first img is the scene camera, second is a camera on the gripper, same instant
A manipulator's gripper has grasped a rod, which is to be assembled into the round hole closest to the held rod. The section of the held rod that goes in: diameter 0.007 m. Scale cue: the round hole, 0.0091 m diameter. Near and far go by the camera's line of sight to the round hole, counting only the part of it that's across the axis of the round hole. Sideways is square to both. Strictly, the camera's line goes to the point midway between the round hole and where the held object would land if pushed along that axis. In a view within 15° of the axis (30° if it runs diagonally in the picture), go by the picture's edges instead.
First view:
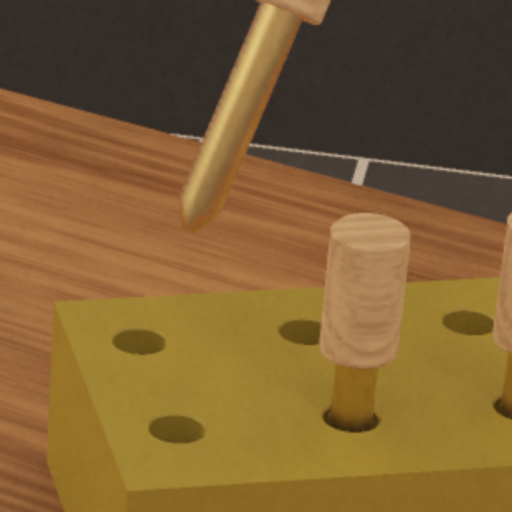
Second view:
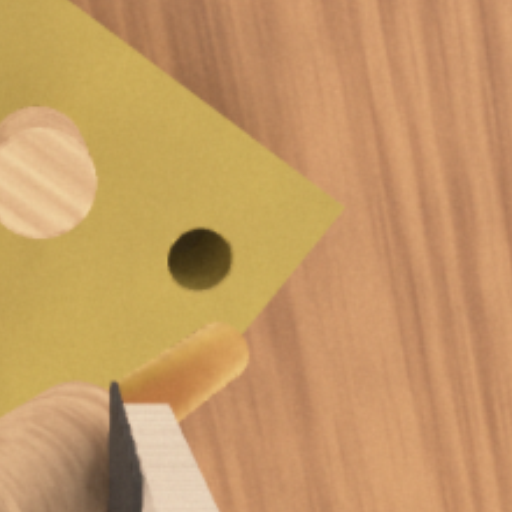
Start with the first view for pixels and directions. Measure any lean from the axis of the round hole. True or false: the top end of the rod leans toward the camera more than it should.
False
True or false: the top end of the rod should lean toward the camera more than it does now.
True
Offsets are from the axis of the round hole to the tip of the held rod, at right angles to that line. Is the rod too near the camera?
No
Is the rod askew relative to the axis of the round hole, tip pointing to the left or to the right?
Left
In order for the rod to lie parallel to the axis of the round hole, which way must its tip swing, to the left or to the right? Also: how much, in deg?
Right, 19°
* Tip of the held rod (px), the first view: [188, 230]
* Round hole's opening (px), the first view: [177, 428]
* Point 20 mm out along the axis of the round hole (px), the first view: [184, 319]
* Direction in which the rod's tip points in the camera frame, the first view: [-0.38, 0.91, 0.13]
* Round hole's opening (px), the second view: [199, 260]
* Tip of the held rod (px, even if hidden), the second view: [232, 342]
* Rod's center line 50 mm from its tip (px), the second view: [13, 497]
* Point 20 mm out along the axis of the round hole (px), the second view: [222, 296]
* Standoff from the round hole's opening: 34.7 mm
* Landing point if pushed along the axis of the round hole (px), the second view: [191, 270]
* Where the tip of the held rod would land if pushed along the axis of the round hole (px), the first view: [175, 422]
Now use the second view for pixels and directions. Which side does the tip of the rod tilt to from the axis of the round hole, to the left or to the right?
Right
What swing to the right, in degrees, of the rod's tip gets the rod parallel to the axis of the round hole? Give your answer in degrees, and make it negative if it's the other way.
-26
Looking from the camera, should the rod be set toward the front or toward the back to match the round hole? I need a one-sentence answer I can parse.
It should be set toward the front.
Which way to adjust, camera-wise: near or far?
Near.
